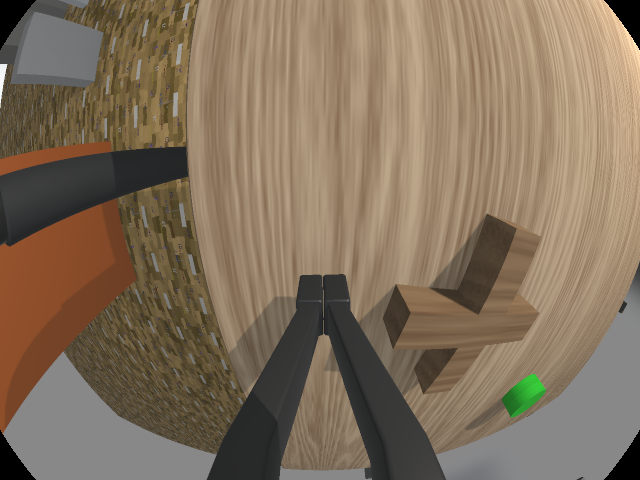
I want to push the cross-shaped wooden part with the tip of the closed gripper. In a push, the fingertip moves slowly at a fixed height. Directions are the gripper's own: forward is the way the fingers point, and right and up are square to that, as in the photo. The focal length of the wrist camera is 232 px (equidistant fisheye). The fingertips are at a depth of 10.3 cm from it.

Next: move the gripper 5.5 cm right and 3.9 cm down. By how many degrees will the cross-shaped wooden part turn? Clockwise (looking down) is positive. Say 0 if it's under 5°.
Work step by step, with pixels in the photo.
The push goes from [323, 291] to [418, 341].
In the photo, it goes mostly right.
The center of mass is at [472, 318].
The push's line passes below the center of mass.
Pushing right, below the center of mass, turns it counterclockwise.
Answer: -20

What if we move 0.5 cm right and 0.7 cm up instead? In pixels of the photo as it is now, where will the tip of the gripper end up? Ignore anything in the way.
[335, 277]

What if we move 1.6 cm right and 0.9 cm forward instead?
[356, 280]

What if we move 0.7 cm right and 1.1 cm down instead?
[337, 309]
